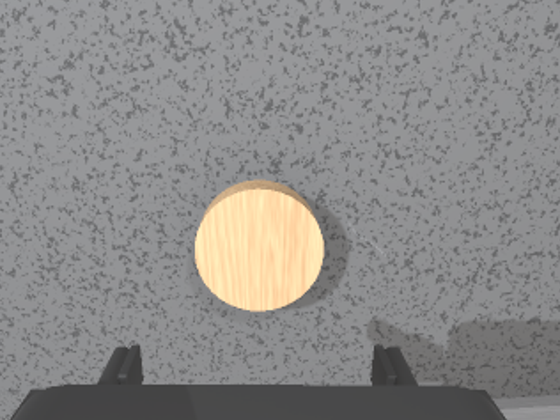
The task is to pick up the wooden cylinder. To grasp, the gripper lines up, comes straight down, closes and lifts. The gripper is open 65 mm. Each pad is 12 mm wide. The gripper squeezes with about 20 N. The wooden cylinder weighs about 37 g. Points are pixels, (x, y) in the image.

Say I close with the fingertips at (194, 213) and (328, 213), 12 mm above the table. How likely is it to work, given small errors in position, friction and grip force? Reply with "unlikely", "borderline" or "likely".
likely
